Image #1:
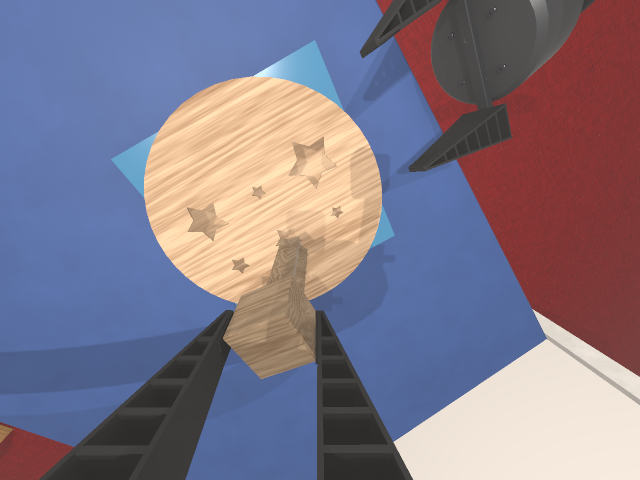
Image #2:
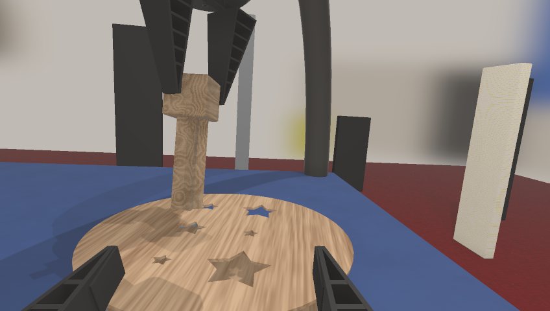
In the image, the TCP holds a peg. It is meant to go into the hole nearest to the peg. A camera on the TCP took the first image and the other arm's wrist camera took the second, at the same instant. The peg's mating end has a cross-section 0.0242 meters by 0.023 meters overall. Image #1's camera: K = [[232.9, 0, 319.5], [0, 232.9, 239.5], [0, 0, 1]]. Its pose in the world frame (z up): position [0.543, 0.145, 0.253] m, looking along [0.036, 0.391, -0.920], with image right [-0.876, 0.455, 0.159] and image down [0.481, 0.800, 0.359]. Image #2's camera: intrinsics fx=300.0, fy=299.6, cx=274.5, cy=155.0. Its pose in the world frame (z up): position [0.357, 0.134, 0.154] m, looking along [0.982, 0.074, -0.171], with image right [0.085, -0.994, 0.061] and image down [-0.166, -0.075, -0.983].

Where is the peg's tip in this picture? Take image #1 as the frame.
[292, 247]
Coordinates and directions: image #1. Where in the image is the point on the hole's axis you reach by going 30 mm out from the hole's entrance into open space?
[289, 252]
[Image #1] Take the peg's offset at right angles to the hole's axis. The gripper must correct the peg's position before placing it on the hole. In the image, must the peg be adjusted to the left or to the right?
To the left
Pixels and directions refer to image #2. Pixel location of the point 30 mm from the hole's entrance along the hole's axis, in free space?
[190, 191]
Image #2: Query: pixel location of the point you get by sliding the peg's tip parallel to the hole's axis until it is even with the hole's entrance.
[185, 228]
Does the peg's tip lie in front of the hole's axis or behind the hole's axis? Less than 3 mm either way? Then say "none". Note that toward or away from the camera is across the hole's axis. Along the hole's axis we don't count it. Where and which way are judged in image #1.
none
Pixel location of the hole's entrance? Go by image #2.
[190, 227]
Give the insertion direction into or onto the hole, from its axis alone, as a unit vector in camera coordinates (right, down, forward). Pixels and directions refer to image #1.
[-0.16, -0.36, 0.92]
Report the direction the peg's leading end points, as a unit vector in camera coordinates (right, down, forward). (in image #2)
[-0.07, 1.00, 0.00]
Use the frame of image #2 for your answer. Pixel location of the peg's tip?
[185, 208]
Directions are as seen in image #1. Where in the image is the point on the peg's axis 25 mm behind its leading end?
[289, 263]
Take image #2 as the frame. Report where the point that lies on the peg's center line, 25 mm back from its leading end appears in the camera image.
[187, 175]
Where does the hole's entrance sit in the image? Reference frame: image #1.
[288, 238]
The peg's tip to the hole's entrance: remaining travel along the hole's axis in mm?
17 mm
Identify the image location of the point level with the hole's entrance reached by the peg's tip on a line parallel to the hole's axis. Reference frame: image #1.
[292, 240]
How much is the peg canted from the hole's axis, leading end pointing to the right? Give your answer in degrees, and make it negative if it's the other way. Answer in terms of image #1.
+9
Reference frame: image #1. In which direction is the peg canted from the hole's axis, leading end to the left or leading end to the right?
Right
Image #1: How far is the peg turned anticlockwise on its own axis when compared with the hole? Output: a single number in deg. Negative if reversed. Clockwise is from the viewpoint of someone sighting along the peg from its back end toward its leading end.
-1
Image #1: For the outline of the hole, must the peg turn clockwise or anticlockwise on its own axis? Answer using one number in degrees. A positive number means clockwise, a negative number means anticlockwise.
-1
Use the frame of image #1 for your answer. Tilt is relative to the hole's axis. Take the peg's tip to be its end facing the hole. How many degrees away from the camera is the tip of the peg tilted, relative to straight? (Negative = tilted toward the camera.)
-5°
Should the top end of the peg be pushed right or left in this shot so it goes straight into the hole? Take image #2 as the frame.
Left.
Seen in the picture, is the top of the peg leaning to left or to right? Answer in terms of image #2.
right
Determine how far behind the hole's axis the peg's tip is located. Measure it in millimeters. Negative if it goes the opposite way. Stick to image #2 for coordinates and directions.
-1
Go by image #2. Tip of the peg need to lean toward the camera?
No
